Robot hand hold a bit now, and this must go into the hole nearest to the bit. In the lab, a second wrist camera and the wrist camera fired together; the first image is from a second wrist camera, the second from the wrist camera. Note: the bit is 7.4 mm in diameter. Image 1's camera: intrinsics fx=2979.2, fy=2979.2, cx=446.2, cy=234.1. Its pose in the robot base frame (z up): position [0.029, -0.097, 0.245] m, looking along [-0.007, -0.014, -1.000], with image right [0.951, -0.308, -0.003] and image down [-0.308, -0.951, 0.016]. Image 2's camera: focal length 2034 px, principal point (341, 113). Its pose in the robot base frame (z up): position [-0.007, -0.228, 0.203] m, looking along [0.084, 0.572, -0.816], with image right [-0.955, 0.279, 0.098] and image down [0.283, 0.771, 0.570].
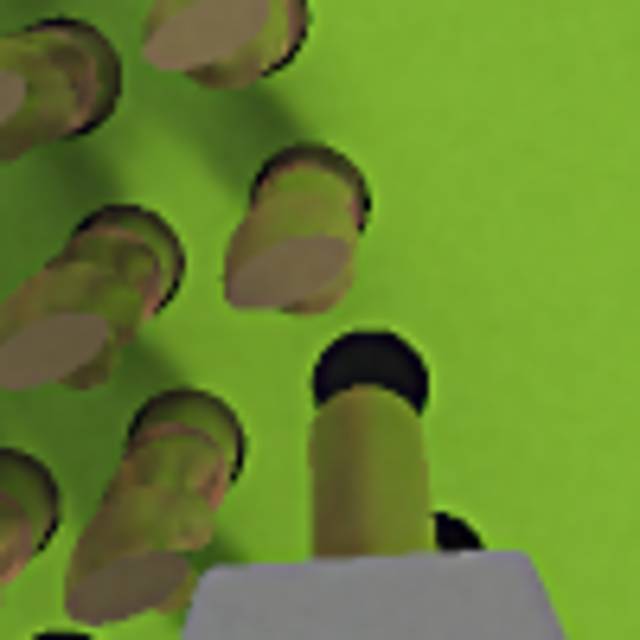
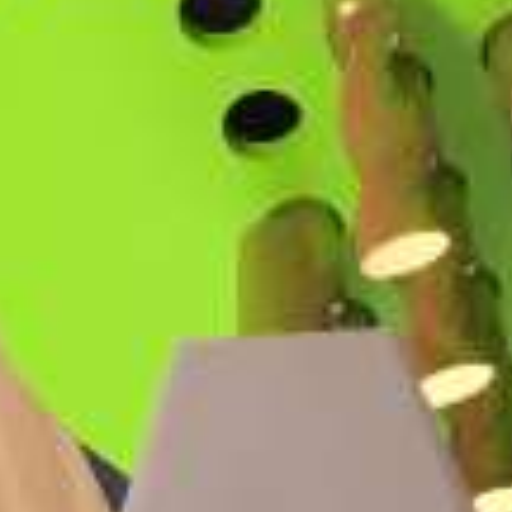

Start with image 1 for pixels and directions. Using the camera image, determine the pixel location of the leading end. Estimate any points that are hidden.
(366, 437)
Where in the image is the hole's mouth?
(370, 387)
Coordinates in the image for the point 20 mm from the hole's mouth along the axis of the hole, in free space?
(368, 430)
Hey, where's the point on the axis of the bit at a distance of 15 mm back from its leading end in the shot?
(372, 530)
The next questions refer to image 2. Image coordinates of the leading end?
(275, 250)
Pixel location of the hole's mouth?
(263, 125)
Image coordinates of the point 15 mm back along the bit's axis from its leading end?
(278, 314)
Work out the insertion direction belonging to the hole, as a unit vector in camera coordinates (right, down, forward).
[-0.08, -0.51, 0.86]
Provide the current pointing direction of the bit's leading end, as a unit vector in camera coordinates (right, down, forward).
[-0.05, -0.31, 0.95]
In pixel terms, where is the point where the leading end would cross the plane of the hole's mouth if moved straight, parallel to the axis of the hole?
(264, 125)
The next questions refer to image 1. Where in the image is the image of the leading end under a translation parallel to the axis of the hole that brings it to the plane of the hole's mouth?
(368, 387)
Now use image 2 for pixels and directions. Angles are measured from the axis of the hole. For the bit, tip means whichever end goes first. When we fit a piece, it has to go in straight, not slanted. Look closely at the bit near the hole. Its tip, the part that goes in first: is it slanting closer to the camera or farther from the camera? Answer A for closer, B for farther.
B
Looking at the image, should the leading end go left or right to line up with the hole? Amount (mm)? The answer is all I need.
left, 0.1 mm
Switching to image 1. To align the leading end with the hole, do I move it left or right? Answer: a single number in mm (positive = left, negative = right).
-0.1
